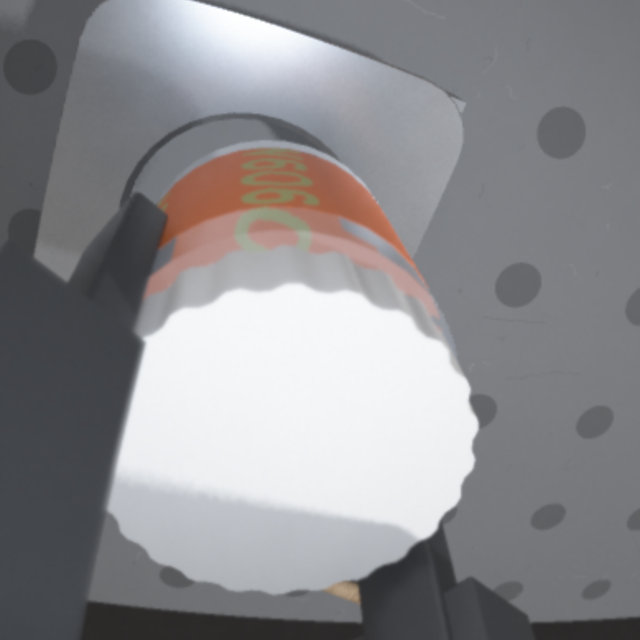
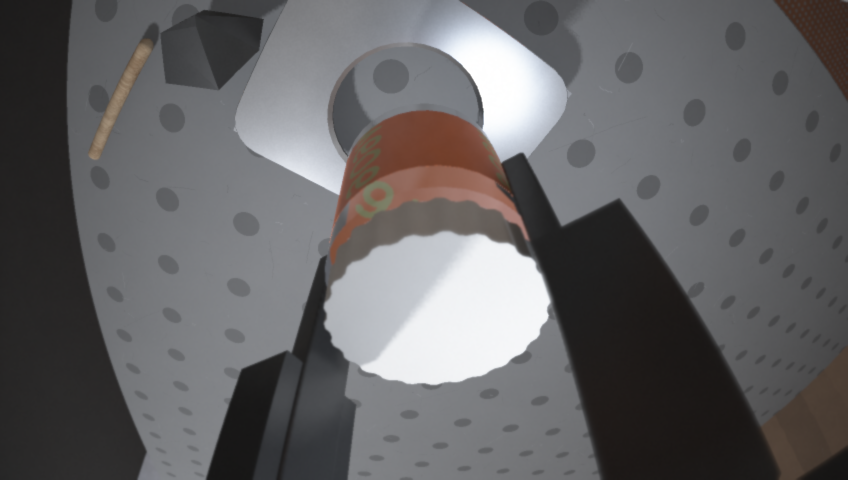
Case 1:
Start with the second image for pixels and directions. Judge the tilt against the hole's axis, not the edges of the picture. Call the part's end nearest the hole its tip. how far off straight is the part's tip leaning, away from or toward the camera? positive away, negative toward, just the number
-2°
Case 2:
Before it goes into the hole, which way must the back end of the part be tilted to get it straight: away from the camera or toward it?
The back end must be tilted 2° toward the camera.
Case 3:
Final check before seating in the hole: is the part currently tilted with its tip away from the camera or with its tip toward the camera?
It is tilted with its tip 2° toward the camera.
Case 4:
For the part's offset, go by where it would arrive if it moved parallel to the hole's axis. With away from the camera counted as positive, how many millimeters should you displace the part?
-9 mm
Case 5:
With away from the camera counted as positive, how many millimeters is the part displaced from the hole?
9 mm
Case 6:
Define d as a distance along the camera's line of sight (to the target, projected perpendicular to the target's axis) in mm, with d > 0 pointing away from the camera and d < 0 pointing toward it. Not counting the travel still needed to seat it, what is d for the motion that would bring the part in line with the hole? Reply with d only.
-9
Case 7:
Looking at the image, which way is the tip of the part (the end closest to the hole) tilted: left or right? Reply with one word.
left
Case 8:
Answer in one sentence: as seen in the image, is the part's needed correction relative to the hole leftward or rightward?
Its needed correction is leftward.
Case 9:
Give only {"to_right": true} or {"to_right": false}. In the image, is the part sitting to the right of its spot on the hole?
{"to_right": true}
